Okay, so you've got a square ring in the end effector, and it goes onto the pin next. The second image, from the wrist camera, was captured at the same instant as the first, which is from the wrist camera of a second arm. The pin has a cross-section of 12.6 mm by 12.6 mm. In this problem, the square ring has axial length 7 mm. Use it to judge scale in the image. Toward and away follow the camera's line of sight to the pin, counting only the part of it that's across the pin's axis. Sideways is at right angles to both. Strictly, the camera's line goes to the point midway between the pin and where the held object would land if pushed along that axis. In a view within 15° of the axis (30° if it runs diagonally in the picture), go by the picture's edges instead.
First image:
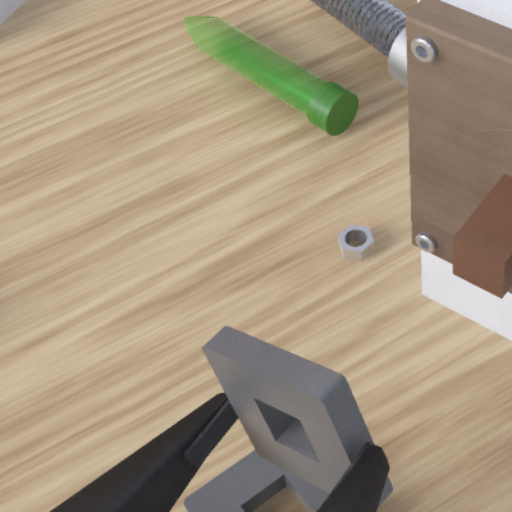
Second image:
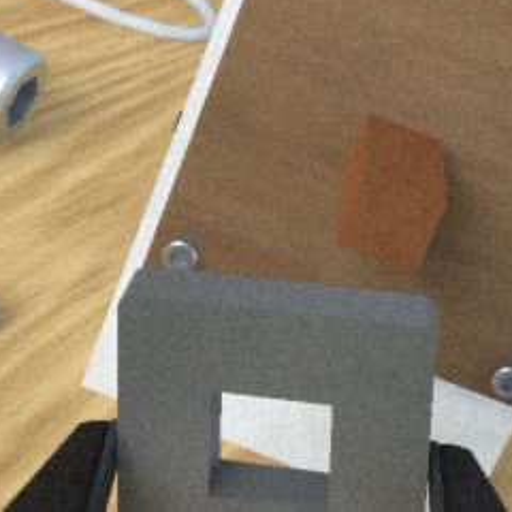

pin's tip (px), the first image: (477, 268)
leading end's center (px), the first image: (309, 407)
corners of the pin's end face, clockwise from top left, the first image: (452, 237), (504, 262), (502, 299), (452, 273)
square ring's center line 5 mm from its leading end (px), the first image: (292, 425)
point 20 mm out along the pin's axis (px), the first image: (426, 334)
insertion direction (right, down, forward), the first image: [0.54, -0.65, 0.53]
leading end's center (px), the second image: (278, 415)
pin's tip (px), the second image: (390, 224)
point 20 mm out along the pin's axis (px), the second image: (390, 300)
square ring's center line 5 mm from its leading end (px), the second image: (271, 443)
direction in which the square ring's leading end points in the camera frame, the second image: [0.16, -0.22, 0.96]
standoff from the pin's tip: 44.4 mm
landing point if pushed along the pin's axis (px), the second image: (305, 220)
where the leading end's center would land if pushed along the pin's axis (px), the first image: (430, 258)

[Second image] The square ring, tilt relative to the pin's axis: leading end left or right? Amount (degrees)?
right, 3 deg

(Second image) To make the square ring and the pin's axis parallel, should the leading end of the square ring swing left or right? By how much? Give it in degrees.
left, 3 deg

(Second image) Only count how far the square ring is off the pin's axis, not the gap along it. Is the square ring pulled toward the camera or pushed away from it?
pushed

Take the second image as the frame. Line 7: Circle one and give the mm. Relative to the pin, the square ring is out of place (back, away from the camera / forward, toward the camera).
Back, away from the camera, 0.7 mm

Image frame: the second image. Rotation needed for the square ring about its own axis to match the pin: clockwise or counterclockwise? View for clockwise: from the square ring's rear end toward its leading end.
clockwise

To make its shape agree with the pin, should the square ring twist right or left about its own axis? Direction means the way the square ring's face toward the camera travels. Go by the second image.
right

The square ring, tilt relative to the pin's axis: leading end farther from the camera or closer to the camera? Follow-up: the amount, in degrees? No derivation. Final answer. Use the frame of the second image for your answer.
farther, 3 deg

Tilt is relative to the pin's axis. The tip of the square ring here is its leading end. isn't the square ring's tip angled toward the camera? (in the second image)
no
